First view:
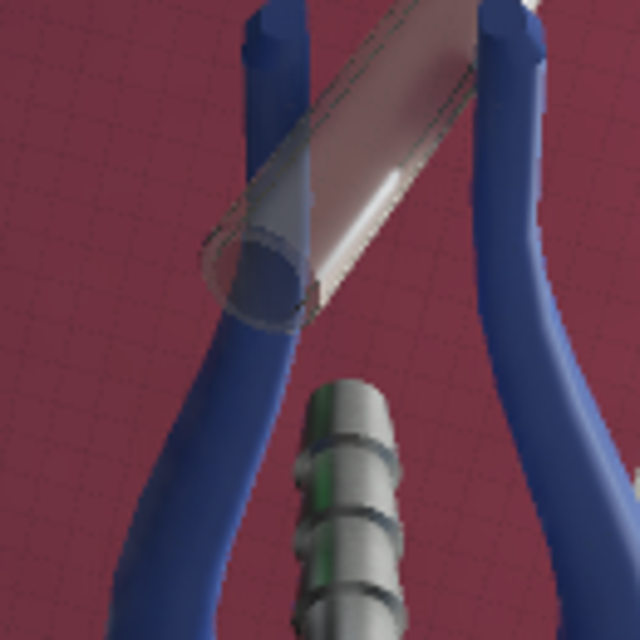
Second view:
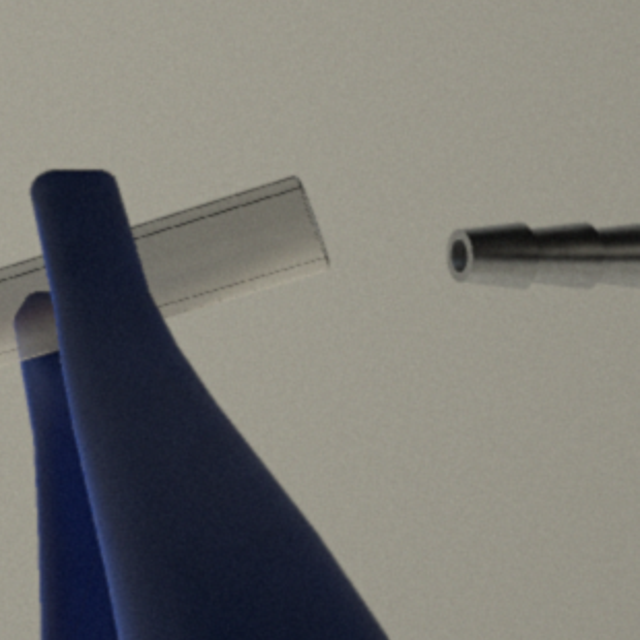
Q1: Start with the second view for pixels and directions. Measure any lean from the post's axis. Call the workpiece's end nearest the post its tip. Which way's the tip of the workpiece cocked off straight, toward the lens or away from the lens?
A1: Toward

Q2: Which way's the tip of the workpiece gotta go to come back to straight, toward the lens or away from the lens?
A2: Away

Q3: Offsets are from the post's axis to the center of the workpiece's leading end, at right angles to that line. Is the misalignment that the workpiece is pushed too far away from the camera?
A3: No

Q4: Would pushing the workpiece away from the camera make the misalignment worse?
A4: No

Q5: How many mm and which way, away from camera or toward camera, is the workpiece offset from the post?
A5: 5.5 mm toward the camera.

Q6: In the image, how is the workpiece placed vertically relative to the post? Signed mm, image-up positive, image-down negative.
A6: +3.2 mm

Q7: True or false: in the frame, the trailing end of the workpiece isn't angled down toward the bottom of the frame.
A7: False
